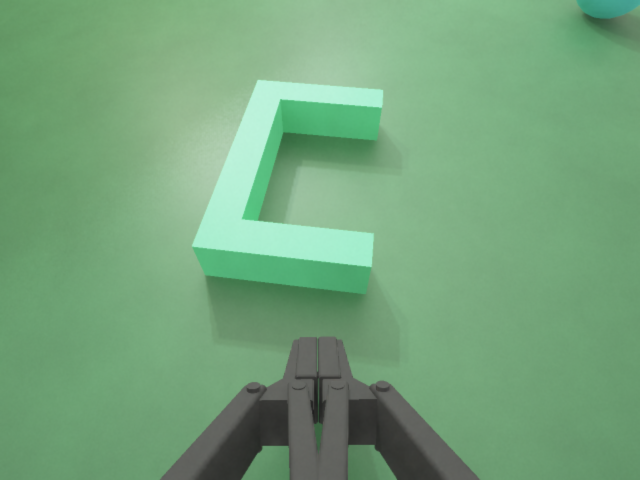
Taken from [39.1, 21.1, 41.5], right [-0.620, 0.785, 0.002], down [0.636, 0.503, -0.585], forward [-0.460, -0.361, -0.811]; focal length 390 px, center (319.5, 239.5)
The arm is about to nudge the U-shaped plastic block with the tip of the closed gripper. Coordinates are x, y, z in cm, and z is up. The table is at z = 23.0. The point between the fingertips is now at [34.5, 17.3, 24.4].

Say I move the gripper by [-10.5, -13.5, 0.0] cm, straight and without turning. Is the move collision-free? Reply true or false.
false

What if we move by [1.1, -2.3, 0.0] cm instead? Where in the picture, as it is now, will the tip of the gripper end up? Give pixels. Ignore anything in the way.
[263, 345]
